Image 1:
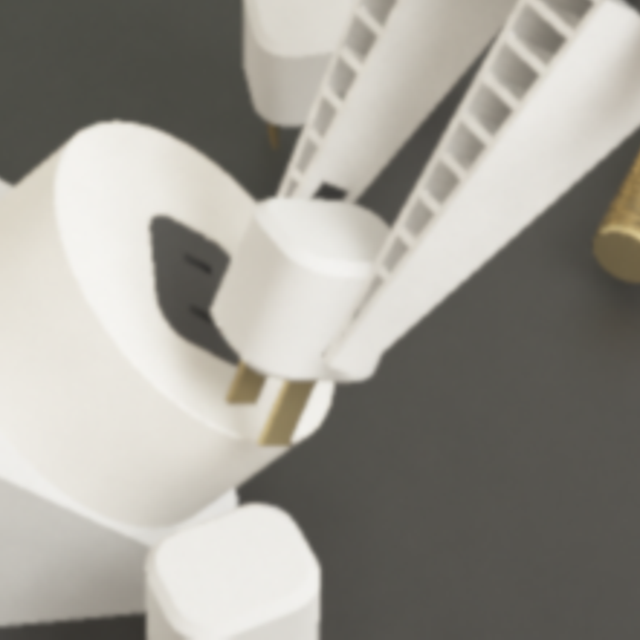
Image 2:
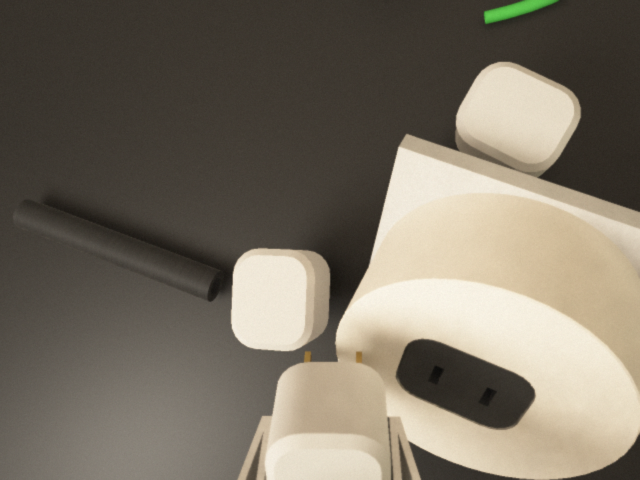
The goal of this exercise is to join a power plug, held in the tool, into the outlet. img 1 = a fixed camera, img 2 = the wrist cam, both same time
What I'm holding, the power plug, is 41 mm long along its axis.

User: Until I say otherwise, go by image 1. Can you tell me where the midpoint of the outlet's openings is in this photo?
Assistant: (200, 289)
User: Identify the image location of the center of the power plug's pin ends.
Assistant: (256, 424)
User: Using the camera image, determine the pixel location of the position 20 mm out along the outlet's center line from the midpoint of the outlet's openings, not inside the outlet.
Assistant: (274, 231)
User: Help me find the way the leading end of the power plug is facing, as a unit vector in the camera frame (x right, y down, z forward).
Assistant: [-0.36, 0.88, 0.31]
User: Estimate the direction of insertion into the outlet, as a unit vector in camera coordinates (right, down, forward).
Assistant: [-0.70, 0.58, 0.41]
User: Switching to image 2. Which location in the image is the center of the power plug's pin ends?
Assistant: (333, 360)
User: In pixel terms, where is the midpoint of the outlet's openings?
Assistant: (461, 386)
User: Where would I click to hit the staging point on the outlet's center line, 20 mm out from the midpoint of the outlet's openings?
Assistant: (439, 459)
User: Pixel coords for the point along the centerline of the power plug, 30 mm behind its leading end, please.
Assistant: (330, 451)
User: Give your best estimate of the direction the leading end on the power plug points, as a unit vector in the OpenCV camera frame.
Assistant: [0.05, -0.44, 0.90]
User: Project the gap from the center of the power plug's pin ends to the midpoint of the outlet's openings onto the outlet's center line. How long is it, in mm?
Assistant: 3.3 mm
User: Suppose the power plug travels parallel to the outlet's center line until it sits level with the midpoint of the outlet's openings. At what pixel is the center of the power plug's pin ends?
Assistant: (338, 350)
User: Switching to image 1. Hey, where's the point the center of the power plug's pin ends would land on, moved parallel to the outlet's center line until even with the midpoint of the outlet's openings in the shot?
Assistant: (243, 434)
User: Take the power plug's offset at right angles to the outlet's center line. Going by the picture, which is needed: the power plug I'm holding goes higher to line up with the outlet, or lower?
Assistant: higher
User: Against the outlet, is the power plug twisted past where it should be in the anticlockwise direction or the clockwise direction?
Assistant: anticlockwise
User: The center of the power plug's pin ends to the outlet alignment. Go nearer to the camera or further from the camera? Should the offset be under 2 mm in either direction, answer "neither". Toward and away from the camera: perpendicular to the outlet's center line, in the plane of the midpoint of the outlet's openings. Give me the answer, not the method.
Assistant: further
